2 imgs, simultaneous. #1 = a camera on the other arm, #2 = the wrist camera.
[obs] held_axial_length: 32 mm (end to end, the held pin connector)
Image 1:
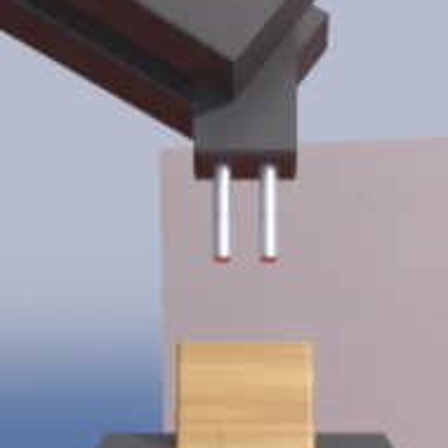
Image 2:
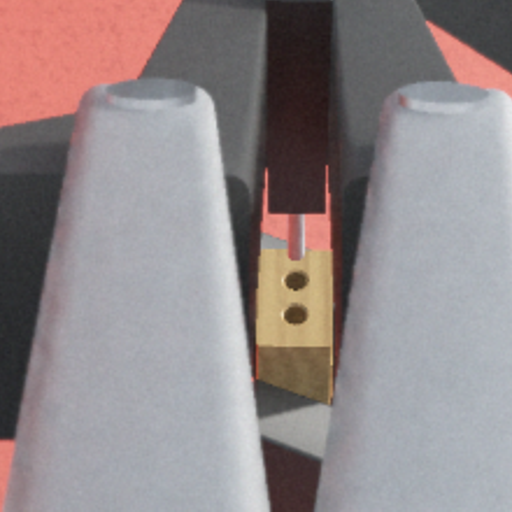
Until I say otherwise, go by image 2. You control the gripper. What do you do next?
It's lined up and straight, so push it straight in.
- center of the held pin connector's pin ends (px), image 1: (245, 259)
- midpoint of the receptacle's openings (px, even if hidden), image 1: (245, 359)
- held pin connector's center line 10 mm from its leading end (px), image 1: (245, 144)
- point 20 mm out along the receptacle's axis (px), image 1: (245, 125)
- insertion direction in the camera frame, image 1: [0.00, 0.92, -0.38]
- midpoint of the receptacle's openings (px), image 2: (295, 296)
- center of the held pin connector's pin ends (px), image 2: (296, 236)
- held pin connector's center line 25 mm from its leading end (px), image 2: (298, 26)
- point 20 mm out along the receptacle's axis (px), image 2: (297, 144)
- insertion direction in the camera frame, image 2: [-0.03, 0.71, 0.70]
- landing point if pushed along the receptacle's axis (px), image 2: (295, 296)
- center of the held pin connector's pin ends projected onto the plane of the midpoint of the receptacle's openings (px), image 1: (245, 359)
